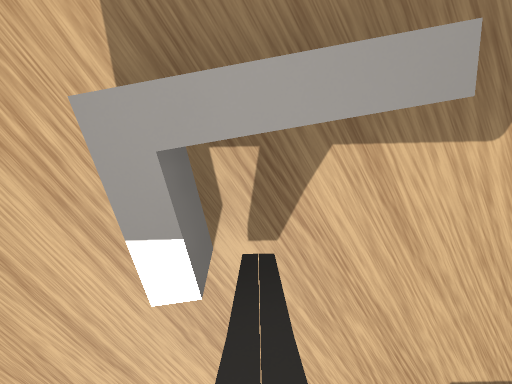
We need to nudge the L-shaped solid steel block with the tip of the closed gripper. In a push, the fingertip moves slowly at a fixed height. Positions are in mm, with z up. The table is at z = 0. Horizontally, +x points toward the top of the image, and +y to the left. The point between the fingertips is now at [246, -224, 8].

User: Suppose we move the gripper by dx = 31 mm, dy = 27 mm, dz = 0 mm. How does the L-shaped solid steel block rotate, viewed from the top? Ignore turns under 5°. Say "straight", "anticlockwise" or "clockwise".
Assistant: clockwise

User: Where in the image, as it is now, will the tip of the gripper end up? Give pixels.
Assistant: [174, 178]
